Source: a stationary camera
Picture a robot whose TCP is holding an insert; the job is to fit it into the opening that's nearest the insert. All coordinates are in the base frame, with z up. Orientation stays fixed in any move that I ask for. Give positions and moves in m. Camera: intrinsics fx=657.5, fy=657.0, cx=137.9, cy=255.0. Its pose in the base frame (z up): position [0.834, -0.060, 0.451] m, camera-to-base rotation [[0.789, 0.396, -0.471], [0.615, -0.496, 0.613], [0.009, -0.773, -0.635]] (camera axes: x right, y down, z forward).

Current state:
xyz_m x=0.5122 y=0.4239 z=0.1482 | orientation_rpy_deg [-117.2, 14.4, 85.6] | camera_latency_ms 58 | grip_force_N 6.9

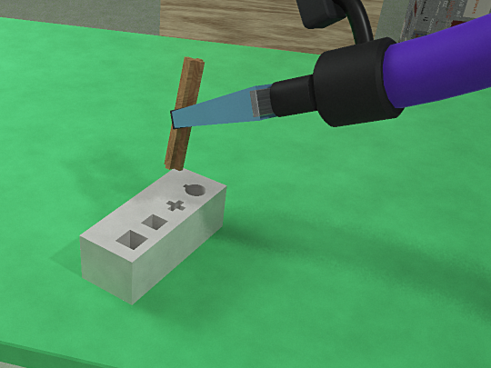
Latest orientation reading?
[-117.2, 14.4, 85.6]

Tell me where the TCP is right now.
x=0.5122 y=0.4239 z=0.1482
